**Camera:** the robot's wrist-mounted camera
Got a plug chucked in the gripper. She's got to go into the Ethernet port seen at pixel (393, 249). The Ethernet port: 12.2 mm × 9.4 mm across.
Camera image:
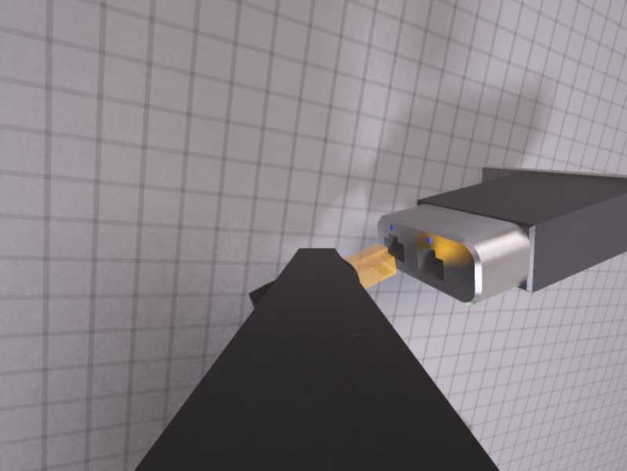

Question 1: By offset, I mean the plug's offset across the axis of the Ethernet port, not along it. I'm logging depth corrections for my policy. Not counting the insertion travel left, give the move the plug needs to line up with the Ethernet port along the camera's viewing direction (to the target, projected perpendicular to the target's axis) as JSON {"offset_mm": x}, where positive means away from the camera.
{"offset_mm": 7}
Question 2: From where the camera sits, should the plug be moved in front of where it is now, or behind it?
behind
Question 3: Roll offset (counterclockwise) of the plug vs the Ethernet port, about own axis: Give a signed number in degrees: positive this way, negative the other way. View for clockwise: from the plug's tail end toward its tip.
-4
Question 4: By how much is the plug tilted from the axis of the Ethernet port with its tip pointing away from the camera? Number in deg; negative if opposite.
-4
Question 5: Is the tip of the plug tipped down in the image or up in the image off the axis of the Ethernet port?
up
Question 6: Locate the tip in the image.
[385, 258]
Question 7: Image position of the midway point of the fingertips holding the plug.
[316, 284]
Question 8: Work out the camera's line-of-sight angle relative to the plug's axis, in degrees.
65
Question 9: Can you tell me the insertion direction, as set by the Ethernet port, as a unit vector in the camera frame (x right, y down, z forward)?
[0.90, -0.25, 0.36]
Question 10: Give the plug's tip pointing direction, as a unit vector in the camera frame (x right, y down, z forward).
[0.88, -0.37, 0.29]
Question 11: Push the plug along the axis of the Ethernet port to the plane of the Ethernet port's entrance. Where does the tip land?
[406, 252]
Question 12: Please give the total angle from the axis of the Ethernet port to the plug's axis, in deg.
8
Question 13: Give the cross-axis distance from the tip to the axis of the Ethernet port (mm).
7
